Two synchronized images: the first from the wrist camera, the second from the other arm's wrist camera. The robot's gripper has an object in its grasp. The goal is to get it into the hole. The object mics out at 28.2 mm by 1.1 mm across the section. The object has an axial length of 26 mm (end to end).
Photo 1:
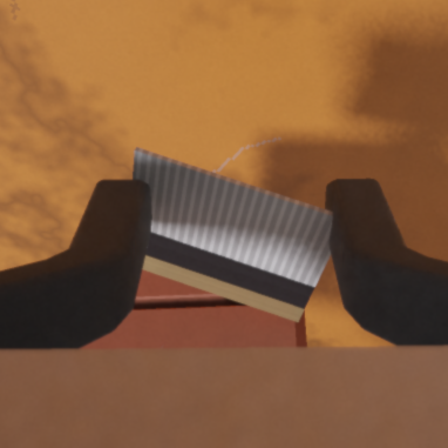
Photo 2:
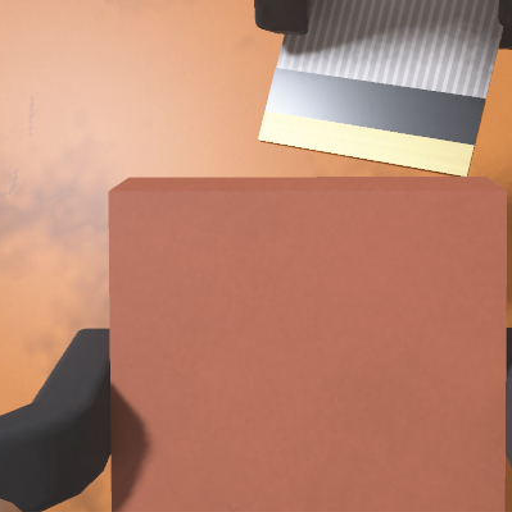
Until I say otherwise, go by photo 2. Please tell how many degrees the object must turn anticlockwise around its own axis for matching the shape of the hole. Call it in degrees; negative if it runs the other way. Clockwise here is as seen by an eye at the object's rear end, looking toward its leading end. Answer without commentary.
16.1
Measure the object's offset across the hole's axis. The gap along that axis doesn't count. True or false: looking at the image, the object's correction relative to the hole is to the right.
False
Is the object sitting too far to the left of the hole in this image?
No
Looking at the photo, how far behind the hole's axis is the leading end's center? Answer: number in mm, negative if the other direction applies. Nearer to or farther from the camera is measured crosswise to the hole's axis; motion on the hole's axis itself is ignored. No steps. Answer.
-0.6
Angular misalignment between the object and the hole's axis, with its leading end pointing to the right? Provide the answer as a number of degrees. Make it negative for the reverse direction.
-13.7
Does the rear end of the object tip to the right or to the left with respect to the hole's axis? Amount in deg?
Right, 13.7°
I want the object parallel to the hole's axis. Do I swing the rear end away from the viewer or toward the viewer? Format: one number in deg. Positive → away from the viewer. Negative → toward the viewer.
-2.5
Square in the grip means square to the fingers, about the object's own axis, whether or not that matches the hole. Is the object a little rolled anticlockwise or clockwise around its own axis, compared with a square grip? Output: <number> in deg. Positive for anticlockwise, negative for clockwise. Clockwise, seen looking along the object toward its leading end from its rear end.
-16.1
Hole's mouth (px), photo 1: [187, 301]
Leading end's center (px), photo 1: [212, 289]
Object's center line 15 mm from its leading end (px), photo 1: [227, 233]
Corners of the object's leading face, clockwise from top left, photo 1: [128, 258], [298, 316], [297, 322], [126, 263]
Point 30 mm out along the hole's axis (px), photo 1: [156, 186]
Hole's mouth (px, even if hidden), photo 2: [323, 196]
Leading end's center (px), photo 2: [358, 158]
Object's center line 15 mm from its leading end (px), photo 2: [386, 46]
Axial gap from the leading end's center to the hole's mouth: 4.8 mm
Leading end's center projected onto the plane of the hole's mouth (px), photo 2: [358, 195]
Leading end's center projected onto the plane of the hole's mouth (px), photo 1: [215, 304]
